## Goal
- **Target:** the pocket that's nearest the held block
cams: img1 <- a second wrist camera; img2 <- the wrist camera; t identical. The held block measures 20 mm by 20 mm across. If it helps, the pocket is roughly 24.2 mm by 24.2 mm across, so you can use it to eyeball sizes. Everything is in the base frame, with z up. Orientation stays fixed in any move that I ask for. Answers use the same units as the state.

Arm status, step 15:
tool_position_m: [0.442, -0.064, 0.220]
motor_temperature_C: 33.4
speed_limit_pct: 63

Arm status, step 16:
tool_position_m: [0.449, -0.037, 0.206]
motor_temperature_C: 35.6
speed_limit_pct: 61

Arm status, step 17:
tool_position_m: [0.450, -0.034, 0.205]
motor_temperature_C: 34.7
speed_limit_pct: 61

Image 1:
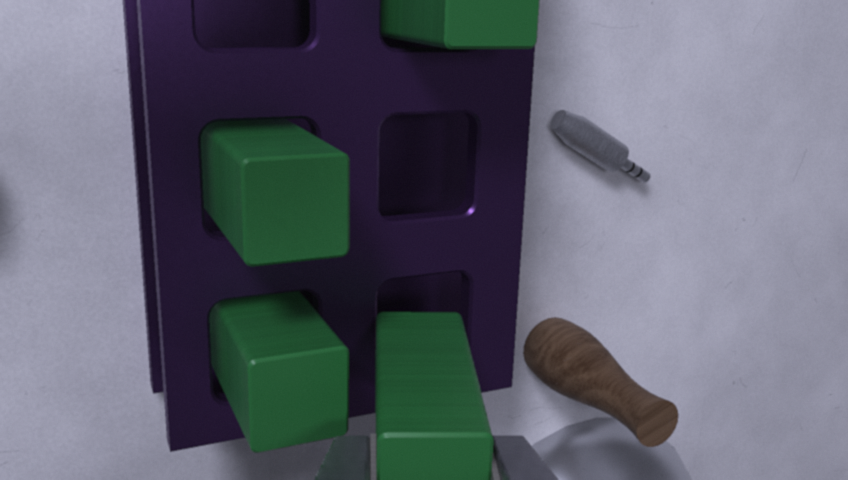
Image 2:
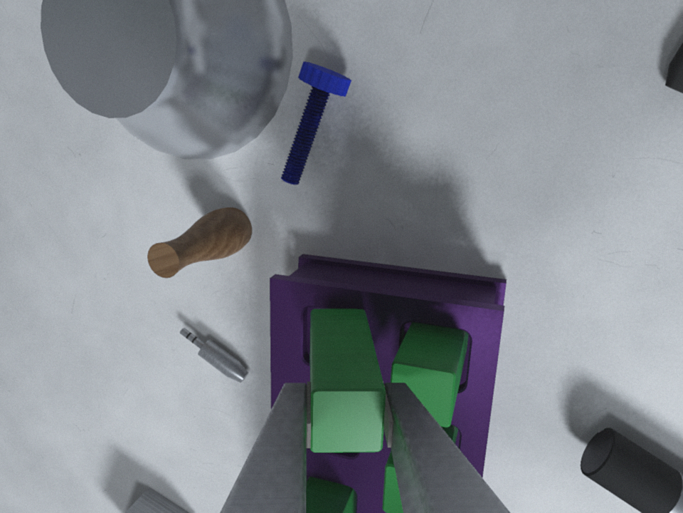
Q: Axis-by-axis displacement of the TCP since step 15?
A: [0.008, 0.030, -0.015]
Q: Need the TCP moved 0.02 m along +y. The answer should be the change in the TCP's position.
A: [0.000, 0.020, 0.000]
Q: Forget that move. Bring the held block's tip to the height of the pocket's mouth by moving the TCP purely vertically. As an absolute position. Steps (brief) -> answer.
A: Now at [0.450, -0.034, 0.205]
Move by [0.000, 0.000, -0.004]
x: 0.450 + 0.000 = 0.450
y: -0.034 + 0.000 = -0.034
z: 0.205 - 0.004 = 0.201
=> [0.450, -0.034, 0.201]
